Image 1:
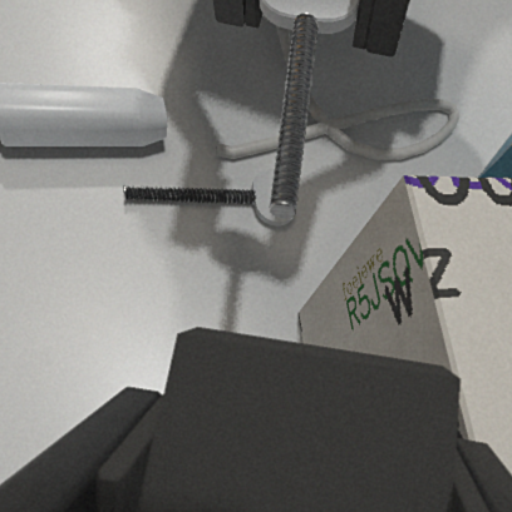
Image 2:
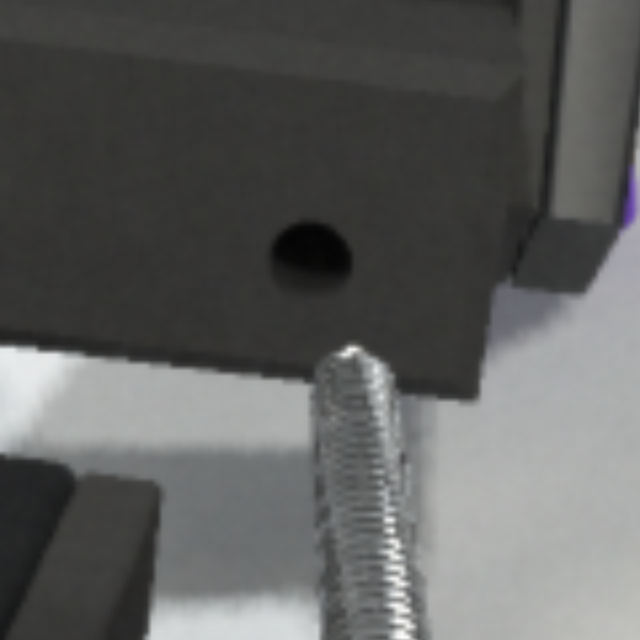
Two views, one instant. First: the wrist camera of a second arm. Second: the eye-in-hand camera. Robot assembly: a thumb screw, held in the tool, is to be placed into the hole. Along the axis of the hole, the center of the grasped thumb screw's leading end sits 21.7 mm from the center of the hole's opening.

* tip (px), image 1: [282, 211]
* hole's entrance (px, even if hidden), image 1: [275, 363]
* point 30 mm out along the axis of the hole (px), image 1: [309, 168]
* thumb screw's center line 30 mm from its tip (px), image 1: [304, 40]
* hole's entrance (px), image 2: [310, 261]
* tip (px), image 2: [352, 386]
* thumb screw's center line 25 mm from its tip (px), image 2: [374, 627]
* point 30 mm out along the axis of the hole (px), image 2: [285, 464]
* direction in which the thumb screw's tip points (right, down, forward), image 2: [-0.05, -0.31, 0.95]
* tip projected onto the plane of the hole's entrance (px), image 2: [359, 253]
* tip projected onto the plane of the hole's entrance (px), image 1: [255, 358]
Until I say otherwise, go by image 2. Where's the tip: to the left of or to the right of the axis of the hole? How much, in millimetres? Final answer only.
right, 3 mm
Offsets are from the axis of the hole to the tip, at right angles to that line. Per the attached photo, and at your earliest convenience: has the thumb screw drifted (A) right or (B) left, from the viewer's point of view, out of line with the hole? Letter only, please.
A
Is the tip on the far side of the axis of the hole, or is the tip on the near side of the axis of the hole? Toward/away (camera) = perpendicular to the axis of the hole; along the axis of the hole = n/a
near side
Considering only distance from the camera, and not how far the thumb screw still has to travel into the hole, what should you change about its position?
Move it farther from the camera
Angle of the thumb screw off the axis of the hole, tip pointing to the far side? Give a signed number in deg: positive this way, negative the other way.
0
